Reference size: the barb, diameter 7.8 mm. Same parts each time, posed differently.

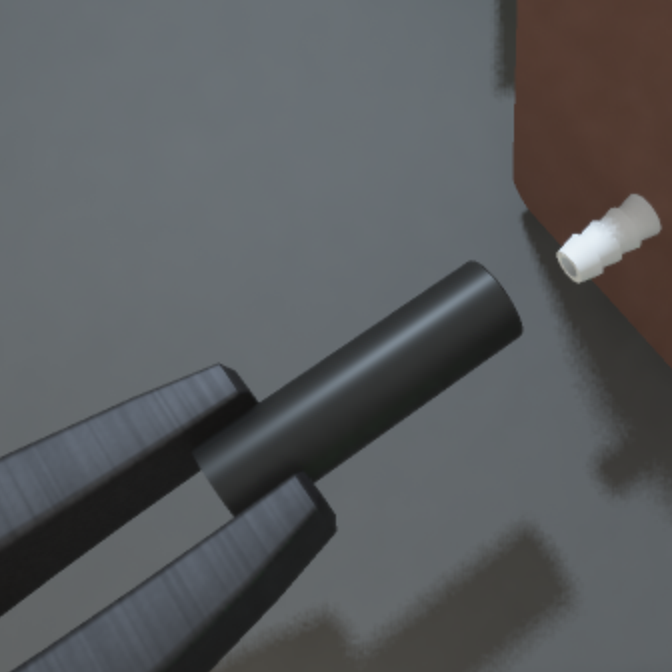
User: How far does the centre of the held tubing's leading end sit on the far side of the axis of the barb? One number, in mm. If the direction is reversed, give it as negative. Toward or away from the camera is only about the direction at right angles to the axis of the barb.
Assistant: -8.0
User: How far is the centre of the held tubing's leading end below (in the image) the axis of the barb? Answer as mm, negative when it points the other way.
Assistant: -2.6
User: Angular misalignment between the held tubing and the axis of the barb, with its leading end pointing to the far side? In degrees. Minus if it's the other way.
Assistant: 0

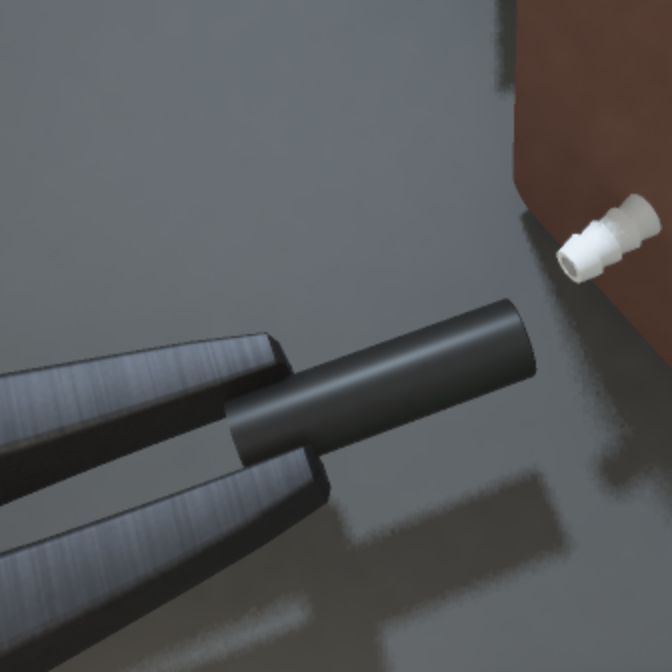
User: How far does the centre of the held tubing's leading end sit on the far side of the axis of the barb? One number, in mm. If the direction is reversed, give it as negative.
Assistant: 6.0
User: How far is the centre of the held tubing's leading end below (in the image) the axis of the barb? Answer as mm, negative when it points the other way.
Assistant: 4.7
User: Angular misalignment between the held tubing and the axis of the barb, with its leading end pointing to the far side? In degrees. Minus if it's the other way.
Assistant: -4

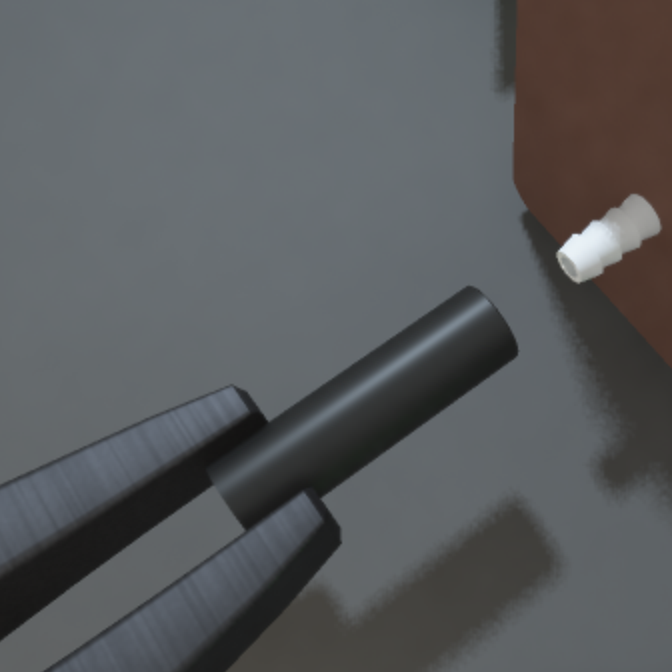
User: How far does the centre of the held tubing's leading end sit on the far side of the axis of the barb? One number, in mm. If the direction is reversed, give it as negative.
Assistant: 0.0
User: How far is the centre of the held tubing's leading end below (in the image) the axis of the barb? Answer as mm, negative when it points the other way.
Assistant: 0.0
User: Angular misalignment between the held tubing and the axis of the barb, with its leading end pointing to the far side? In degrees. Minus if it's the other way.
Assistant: 0

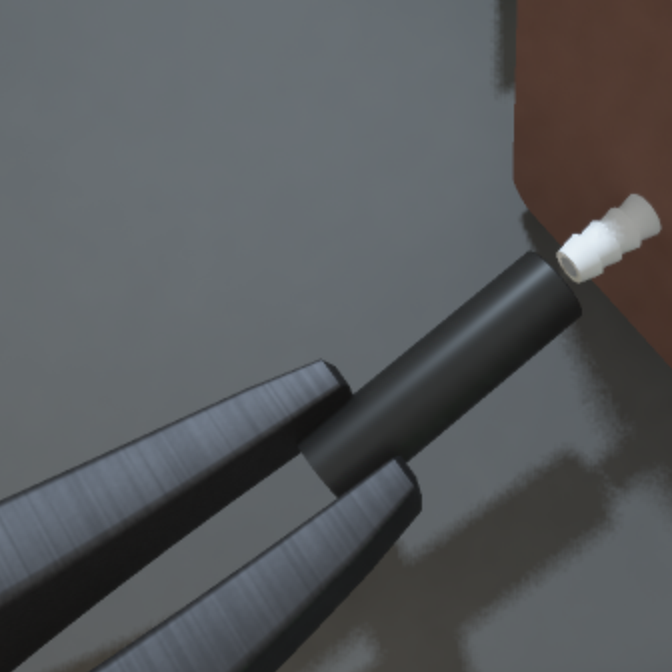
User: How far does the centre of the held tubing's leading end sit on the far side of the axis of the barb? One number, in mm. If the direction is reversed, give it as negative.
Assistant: 1.9
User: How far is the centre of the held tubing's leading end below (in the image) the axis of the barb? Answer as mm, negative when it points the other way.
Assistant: 0.8
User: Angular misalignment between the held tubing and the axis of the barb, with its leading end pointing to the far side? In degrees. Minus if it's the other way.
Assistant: -6

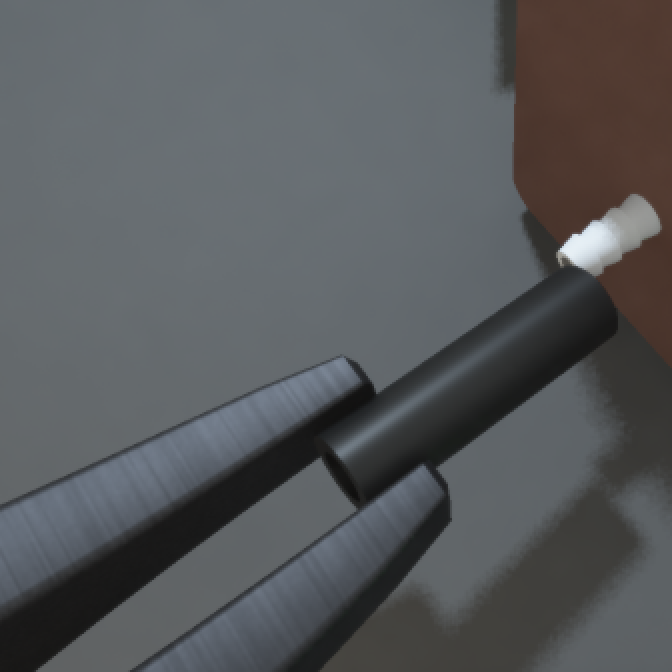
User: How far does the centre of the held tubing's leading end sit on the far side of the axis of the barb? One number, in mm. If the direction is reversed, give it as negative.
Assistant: -1.6
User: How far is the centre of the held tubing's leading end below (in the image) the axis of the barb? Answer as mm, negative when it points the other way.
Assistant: 6.2
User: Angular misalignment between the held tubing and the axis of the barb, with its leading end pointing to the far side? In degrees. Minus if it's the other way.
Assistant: 9
